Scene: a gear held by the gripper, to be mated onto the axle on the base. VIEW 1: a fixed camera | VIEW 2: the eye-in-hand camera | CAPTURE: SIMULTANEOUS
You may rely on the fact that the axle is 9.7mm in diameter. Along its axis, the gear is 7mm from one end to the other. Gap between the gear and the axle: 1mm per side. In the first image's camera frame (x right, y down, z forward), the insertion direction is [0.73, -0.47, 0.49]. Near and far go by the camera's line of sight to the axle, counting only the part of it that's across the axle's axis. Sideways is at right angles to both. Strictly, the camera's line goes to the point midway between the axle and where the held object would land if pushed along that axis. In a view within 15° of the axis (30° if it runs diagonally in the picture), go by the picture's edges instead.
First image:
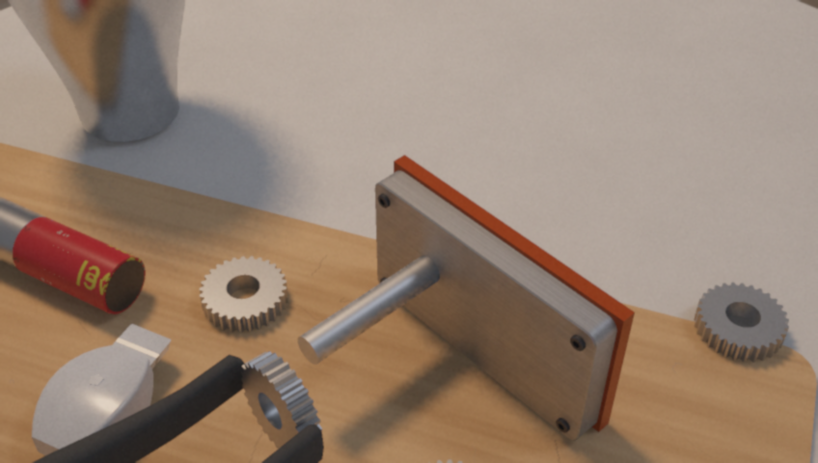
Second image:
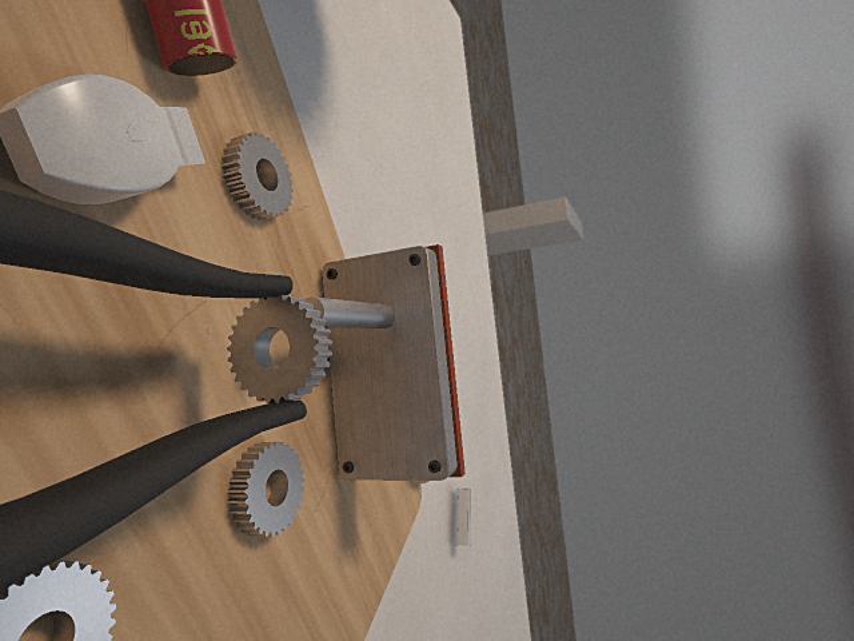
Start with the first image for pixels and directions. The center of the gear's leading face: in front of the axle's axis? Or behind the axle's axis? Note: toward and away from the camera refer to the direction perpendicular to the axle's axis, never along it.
in front
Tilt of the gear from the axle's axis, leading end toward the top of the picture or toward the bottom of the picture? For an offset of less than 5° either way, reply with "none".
none
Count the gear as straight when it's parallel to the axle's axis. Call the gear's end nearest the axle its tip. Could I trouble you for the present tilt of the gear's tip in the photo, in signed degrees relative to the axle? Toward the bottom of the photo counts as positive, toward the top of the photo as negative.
+4°
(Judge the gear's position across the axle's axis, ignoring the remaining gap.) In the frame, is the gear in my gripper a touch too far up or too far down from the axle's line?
down
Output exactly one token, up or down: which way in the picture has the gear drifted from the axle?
down
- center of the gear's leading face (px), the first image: x=290, y=398
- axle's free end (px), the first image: x=307, y=350
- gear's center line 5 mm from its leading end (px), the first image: x=275, y=407
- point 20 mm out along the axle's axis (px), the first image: x=252, y=387
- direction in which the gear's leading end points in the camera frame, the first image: [0.76, -0.41, 0.50]
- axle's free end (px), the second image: x=311, y=312
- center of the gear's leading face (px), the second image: x=286, y=348
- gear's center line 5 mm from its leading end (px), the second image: x=275, y=348
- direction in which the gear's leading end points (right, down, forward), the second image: [0.34, 0.08, 0.94]
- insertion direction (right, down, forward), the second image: [0.38, 0.03, 0.92]
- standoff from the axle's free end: 15 mm
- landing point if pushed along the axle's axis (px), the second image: x=317, y=347
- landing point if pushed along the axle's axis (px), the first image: x=331, y=370
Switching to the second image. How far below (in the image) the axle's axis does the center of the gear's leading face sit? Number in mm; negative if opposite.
11
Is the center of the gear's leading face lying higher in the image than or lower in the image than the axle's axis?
lower
